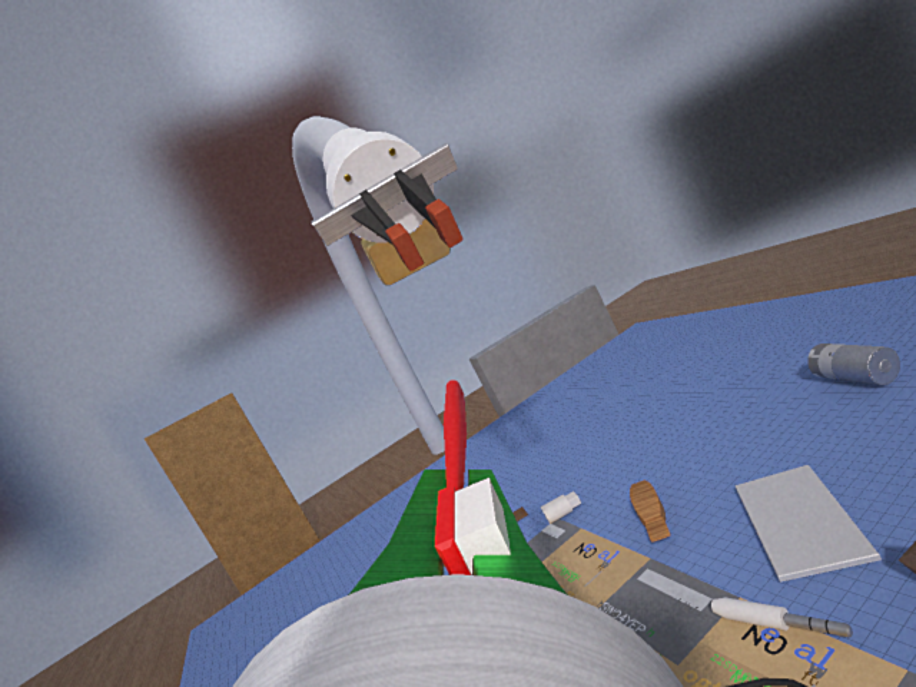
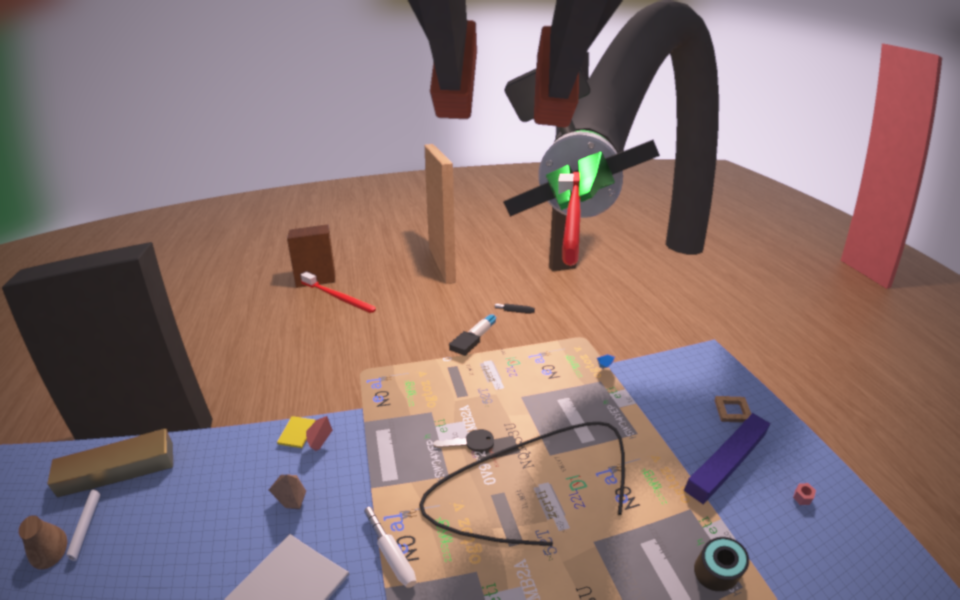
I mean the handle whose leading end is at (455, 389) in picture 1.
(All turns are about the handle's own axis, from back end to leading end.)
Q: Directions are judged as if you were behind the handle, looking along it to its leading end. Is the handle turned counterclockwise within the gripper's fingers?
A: yes
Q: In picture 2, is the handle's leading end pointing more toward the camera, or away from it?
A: toward
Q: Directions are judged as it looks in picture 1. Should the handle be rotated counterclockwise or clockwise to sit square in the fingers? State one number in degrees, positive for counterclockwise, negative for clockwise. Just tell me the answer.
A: -24
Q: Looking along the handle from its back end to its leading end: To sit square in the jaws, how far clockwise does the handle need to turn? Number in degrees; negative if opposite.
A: 24
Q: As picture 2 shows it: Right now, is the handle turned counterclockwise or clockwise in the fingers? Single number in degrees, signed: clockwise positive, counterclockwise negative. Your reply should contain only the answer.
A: 24
